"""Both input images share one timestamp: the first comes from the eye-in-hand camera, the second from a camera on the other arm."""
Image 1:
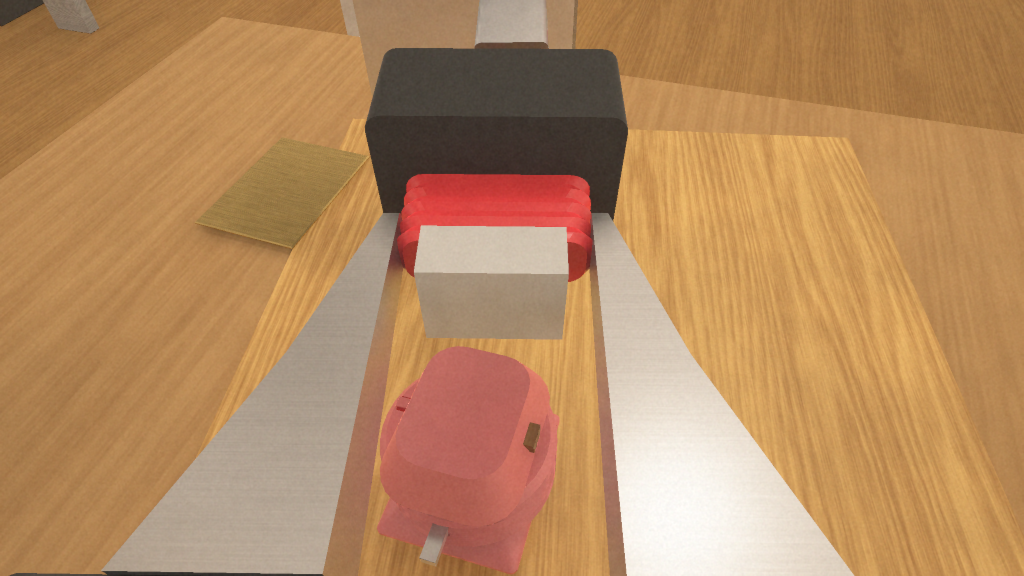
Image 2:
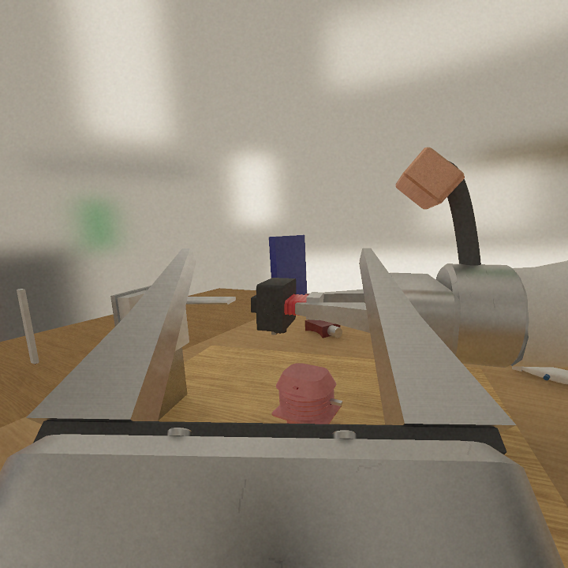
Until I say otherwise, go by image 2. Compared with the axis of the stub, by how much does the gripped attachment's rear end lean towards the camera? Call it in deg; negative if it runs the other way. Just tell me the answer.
0
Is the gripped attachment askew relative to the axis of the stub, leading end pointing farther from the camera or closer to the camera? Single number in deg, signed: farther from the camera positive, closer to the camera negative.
0
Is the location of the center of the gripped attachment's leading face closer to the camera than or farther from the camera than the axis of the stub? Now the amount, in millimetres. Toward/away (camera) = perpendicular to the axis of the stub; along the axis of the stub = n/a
2 mm closer
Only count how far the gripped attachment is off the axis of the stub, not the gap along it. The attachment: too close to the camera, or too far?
Too close
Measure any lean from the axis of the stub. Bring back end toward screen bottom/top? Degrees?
Toward screen top, 3°
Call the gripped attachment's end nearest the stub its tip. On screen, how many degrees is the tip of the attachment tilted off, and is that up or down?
3°, up
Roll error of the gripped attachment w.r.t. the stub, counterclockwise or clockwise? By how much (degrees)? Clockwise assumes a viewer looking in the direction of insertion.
1° clockwise
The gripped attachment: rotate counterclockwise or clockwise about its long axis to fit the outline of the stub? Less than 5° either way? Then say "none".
none
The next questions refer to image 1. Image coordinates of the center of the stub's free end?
[511, 49]
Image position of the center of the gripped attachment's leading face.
[502, 106]
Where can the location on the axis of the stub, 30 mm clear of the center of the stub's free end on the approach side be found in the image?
[509, 115]
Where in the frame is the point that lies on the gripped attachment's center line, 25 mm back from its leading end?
[498, 178]
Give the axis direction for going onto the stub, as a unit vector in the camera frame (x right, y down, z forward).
[0.01, -0.74, 0.67]
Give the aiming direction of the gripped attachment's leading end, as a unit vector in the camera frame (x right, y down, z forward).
[0.02, -0.78, 0.63]
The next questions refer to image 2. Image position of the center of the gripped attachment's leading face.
[256, 301]
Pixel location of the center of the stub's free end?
[231, 300]
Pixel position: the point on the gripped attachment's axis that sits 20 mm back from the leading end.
[278, 303]
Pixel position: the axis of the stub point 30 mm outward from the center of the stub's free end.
[262, 300]
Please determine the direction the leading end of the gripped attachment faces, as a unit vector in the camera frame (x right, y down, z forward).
[-0.96, -0.04, 0.26]
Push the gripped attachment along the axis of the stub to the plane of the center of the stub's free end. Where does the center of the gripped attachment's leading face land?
[230, 301]
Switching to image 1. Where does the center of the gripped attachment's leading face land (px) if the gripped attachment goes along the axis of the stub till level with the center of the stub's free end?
[504, 52]
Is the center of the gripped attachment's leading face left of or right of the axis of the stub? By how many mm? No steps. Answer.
2 mm left
